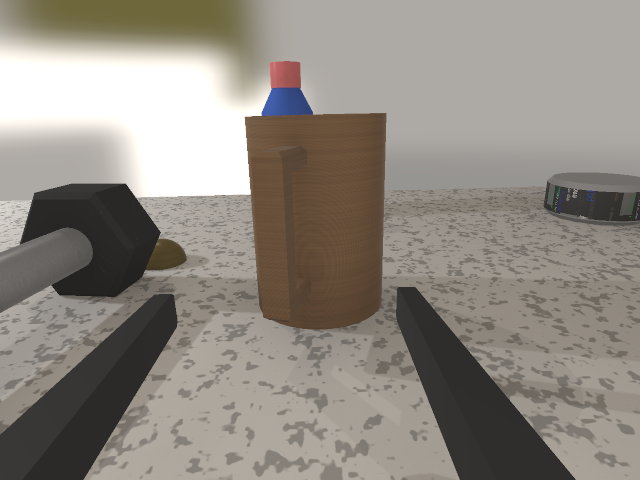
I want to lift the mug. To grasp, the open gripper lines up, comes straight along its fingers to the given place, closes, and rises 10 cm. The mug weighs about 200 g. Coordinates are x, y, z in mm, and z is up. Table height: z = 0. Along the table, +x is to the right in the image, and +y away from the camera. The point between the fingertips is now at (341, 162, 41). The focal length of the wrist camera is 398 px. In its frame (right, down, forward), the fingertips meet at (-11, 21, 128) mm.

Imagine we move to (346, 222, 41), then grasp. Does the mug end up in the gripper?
Yes
